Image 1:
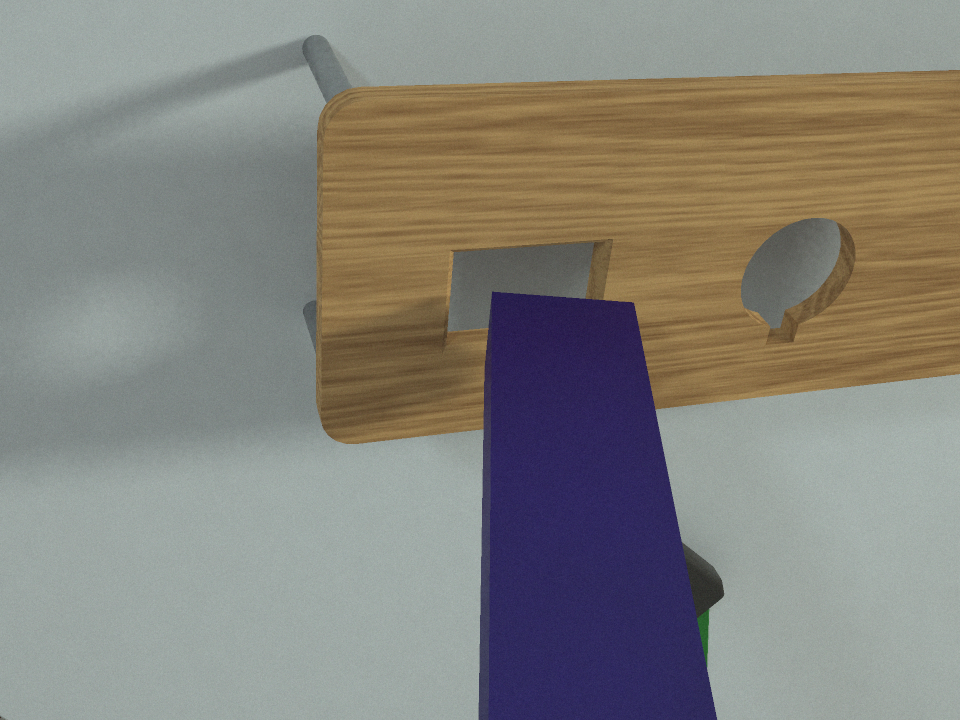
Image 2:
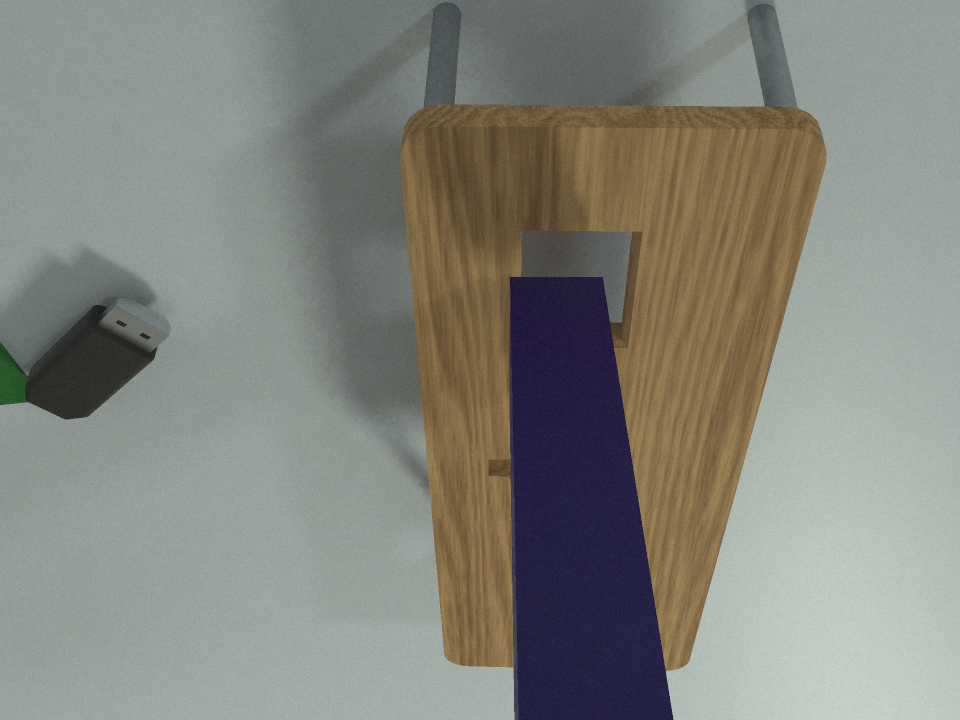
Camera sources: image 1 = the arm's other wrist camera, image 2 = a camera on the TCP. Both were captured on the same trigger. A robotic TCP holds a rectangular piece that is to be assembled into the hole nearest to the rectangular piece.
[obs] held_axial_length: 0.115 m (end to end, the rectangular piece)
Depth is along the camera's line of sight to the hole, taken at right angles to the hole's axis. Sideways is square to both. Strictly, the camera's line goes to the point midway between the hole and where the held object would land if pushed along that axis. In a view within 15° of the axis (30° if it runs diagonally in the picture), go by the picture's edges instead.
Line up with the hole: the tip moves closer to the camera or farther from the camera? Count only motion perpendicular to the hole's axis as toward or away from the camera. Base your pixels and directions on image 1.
closer
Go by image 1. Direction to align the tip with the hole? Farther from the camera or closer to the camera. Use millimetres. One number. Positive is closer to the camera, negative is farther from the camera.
4.9
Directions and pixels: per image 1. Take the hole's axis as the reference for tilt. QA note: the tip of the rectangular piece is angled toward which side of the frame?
Right
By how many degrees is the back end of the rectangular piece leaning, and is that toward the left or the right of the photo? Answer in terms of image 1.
14°, toward the left.
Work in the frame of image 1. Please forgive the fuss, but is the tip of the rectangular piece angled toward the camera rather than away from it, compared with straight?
No
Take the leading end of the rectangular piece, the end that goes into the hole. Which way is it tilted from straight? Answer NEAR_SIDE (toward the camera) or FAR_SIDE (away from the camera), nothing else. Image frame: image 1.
FAR_SIDE
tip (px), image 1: (557, 335)
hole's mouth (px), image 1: (526, 296)
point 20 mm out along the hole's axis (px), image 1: (565, 359)
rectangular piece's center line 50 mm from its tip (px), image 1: (573, 524)
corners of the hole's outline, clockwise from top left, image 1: (455, 255), (607, 244), (592, 335), (447, 348)
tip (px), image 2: (554, 338)
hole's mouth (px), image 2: (574, 292)
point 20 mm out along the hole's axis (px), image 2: (577, 380)
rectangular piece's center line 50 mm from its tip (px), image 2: (569, 527)
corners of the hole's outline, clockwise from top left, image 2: (521, 234), (636, 235), (622, 344), (520, 342)
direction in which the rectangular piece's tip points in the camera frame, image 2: [0.01, -0.54, 0.84]
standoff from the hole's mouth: 7.9 mm
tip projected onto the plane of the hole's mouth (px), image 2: (554, 305)
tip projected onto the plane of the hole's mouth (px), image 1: (543, 312)
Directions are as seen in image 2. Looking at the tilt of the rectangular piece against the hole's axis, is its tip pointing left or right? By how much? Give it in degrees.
left, 2 degrees
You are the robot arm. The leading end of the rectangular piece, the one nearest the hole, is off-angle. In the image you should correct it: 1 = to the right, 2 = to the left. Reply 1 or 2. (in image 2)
1
